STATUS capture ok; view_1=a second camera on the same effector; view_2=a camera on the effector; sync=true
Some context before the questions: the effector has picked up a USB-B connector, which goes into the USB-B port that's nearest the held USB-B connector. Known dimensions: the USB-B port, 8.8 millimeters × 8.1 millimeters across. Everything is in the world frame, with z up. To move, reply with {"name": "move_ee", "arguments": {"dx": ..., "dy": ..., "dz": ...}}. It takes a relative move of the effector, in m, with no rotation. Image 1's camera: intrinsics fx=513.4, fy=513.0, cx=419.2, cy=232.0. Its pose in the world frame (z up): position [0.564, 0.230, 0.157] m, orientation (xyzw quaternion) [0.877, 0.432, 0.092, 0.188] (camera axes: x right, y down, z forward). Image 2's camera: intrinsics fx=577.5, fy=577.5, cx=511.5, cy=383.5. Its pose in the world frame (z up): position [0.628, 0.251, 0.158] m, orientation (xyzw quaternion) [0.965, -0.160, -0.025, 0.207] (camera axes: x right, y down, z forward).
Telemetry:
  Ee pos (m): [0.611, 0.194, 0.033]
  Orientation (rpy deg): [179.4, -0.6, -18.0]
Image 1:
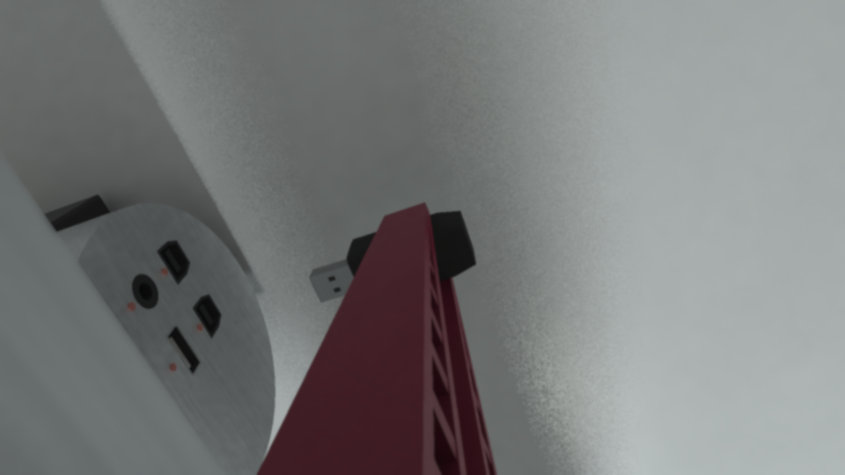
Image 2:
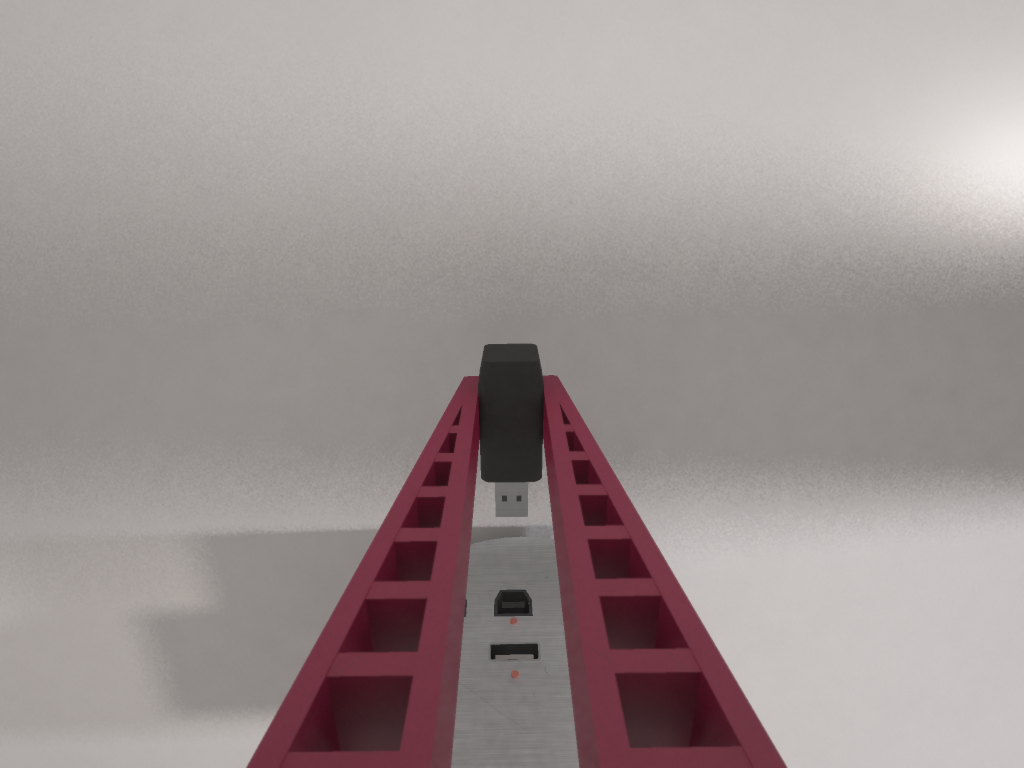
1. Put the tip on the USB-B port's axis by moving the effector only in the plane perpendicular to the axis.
{"name": "move_ee", "arguments": {"dx": 0.000, "dy": 0.000, "dz": -0.003}}
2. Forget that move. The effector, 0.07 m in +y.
{"name": "move_ee", "arguments": {"dx": 0.000, "dy": 0.070, "dz": 0.000}}
